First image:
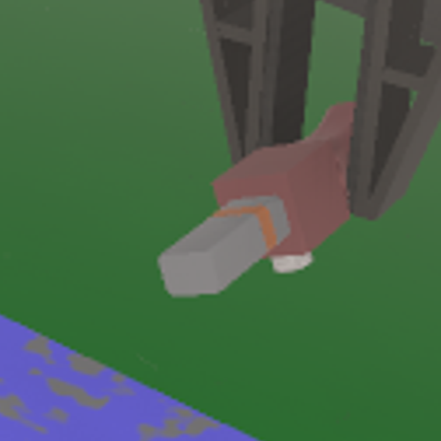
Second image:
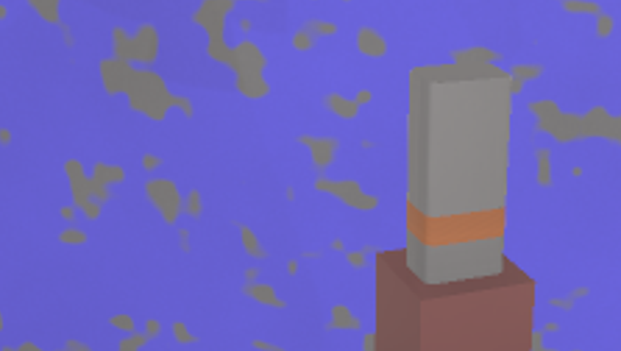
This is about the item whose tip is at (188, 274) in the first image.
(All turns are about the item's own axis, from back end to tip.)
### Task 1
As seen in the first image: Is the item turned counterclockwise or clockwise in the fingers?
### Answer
Counterclockwise
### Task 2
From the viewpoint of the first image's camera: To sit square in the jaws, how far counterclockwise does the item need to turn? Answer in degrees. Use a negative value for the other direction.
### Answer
-23
